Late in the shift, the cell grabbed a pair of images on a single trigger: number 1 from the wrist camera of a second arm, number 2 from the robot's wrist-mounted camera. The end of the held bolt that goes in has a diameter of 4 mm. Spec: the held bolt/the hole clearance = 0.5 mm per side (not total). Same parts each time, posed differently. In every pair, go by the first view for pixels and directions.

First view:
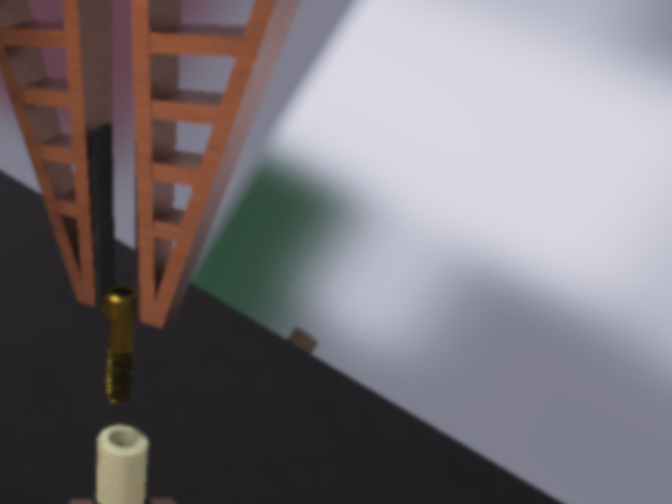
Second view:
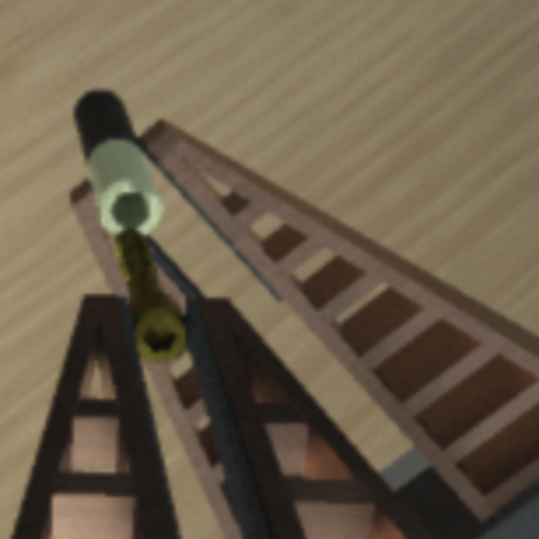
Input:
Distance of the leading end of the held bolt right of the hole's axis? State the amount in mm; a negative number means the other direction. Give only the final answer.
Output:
-1.1

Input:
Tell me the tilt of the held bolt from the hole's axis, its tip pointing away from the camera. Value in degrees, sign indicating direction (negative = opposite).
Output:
0

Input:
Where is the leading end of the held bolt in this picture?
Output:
(118, 397)

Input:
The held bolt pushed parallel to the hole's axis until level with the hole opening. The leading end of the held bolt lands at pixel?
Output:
(116, 435)

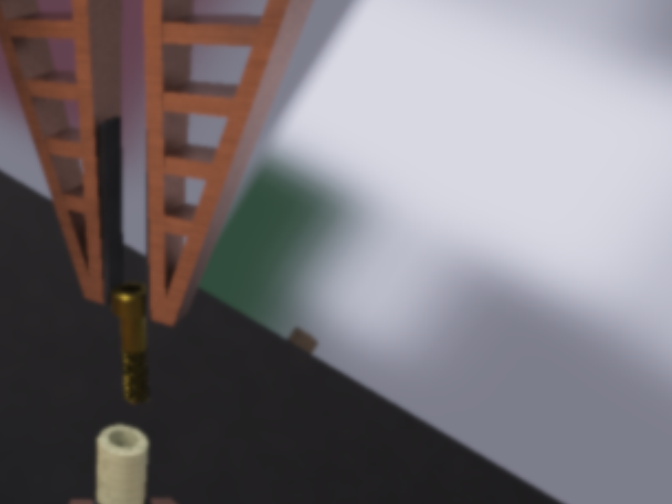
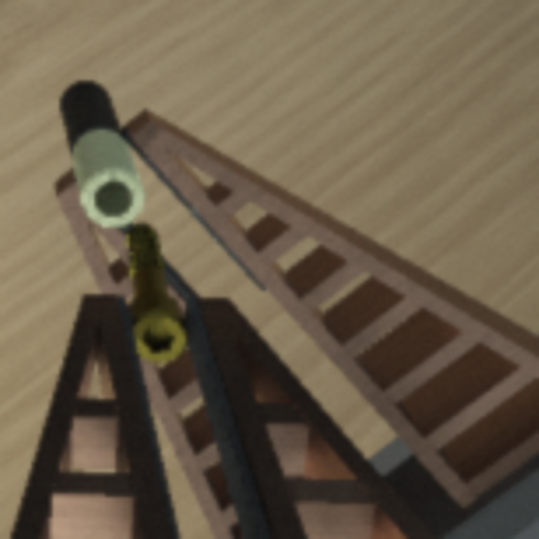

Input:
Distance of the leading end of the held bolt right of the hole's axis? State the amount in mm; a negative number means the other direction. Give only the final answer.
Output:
1.8

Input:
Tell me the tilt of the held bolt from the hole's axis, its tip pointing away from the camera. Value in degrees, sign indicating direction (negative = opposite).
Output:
0

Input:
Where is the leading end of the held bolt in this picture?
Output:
(136, 397)

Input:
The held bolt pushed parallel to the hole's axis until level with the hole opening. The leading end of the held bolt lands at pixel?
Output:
(134, 444)

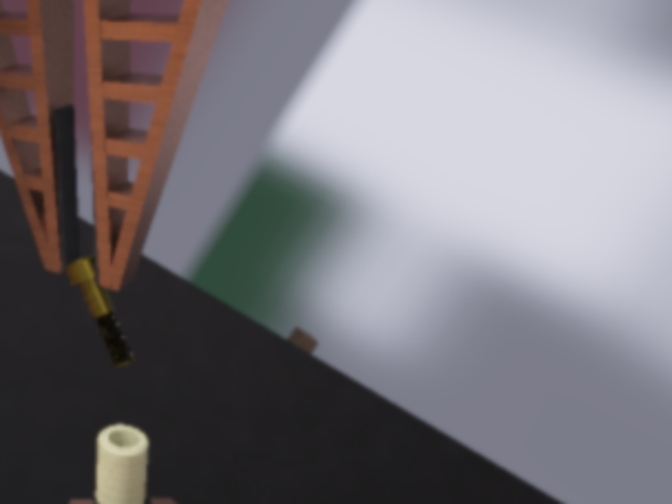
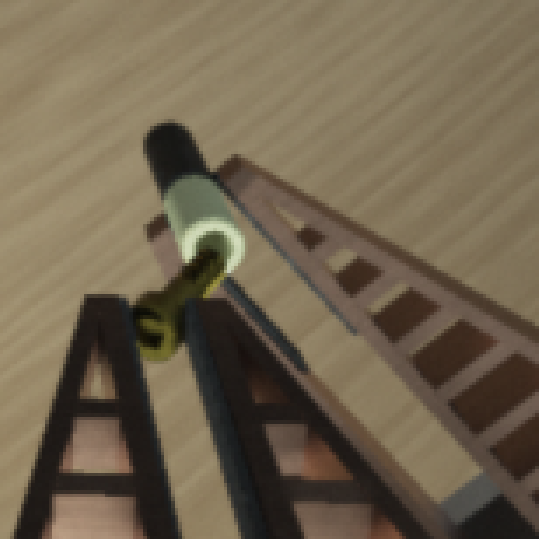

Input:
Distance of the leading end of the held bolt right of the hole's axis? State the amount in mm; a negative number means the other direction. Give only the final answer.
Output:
-0.5

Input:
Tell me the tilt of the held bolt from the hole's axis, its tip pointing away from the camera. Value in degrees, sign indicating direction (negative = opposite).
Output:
-21

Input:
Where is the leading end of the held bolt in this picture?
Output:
(124, 363)

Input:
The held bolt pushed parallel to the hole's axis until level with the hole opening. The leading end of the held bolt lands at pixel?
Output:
(121, 419)

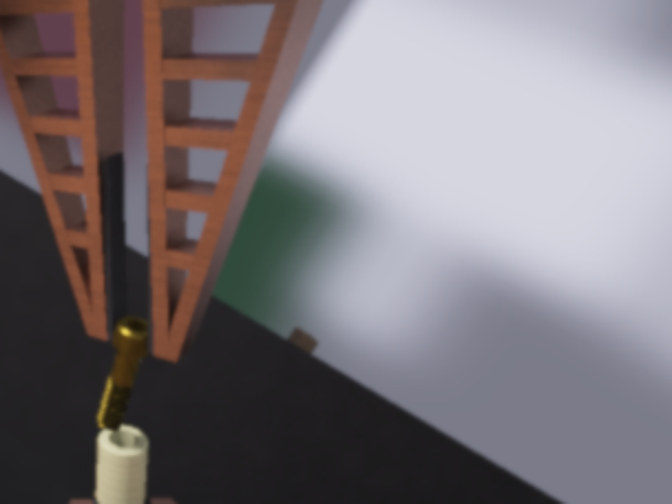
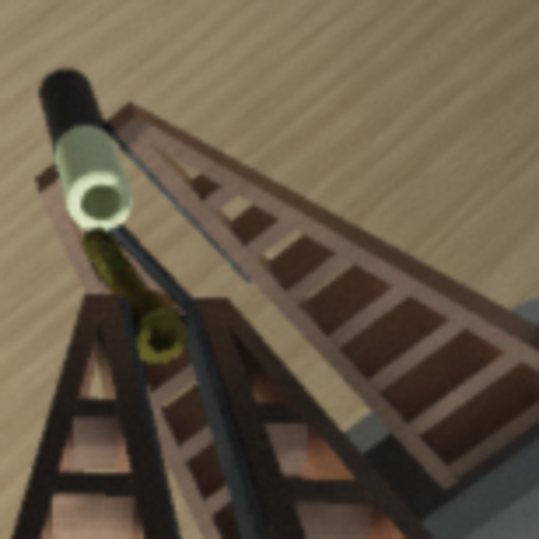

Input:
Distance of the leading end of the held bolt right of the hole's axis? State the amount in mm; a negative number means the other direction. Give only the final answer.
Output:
-2.4

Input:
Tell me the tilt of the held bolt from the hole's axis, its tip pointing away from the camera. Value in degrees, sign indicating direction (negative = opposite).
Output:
4

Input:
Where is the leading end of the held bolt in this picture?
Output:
(109, 424)

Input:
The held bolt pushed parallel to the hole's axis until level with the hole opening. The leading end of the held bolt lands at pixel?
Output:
(108, 443)
